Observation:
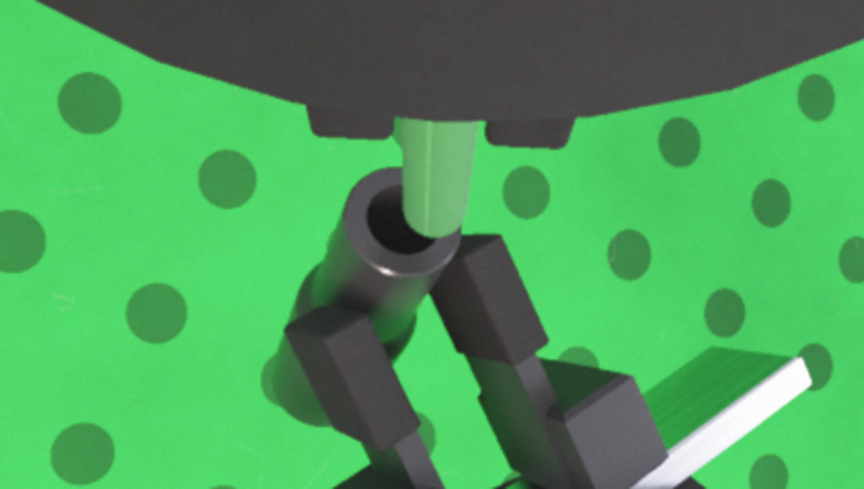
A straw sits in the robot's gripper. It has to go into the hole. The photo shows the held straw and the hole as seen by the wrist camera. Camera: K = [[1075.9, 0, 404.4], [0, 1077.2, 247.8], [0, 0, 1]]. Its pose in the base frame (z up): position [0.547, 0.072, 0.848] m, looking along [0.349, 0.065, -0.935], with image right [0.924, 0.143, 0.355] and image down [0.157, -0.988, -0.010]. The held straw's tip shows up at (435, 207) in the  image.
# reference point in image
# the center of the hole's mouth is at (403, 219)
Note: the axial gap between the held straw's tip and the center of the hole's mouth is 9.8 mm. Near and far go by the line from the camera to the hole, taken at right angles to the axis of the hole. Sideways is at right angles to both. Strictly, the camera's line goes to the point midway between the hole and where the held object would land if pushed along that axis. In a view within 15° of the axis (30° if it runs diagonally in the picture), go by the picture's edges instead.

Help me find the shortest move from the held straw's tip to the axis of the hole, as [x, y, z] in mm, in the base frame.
[-2.1, 2.1, -1.2]

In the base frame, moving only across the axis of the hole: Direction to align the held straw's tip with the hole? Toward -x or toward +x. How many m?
0.0021 m -x

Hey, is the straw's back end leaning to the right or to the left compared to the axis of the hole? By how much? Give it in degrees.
9° left

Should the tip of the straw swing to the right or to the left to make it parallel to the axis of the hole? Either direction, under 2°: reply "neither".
Left

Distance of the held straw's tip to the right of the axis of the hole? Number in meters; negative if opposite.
0.0030

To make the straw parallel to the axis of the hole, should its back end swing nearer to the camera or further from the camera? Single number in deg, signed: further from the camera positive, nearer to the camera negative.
11

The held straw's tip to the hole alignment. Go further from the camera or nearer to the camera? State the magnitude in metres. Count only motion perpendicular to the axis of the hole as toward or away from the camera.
0.0012 m further

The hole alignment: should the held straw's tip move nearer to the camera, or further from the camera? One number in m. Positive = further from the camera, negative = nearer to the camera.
0.0012

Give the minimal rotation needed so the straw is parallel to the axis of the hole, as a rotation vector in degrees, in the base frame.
[-6, 11, -6]

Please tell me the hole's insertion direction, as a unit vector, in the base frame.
[0.18, -0.35, -0.92]

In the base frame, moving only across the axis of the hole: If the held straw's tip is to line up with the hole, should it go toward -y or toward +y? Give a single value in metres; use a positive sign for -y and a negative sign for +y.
-0.0021
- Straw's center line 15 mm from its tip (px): (437, 164)
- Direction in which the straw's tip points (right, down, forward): [0.01, 0.30, 0.95]
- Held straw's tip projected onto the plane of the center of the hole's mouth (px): (418, 236)
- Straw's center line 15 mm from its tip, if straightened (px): (464, 154)
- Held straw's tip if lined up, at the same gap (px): (419, 189)
